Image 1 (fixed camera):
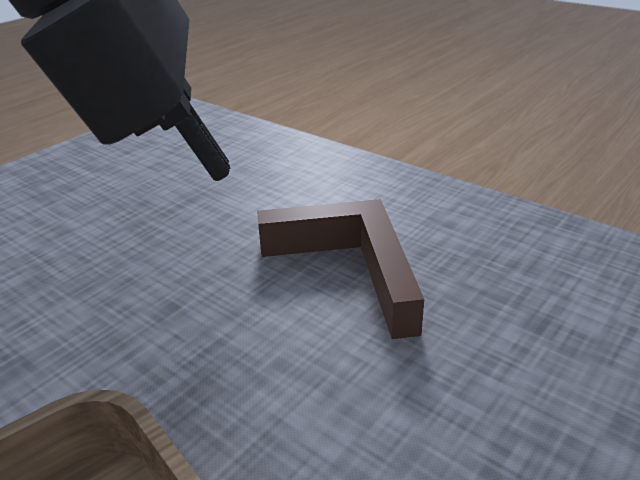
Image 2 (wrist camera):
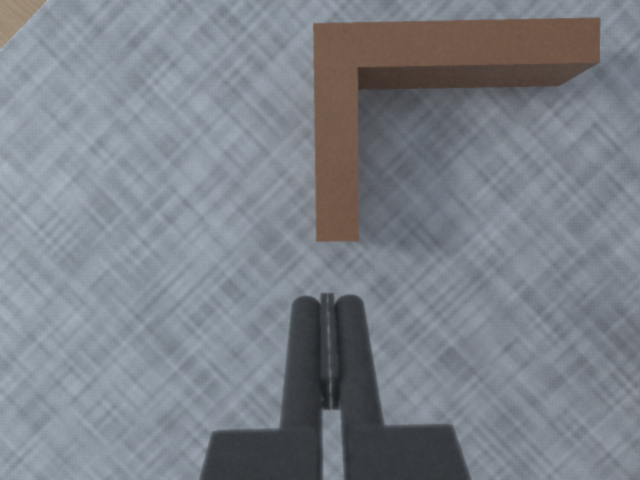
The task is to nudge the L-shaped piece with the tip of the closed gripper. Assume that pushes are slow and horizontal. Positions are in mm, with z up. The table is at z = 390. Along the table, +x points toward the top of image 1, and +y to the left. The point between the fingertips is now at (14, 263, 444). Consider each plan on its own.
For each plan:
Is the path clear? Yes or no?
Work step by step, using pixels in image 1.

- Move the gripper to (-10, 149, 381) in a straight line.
Path of the gripper's tip: (222, 171) to (418, 278)
Height above the table: 54 mm to -9 mm
After 61 mm, a finger hits the L-shaped piece at (307, 219).
Answer: No

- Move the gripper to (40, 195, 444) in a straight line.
Path of the gripper's tip: (222, 171) to (337, 149)
Height above the table: 54 mm to 54 mm
Nothing is in the way.
Answer: Yes

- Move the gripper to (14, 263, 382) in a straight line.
Path of the gripper's tip: (222, 171) to (233, 259)
Height above the table: 54 mm to -8 mm
After 53 mm, a finger hits the table at (225, 249).
Answer: No
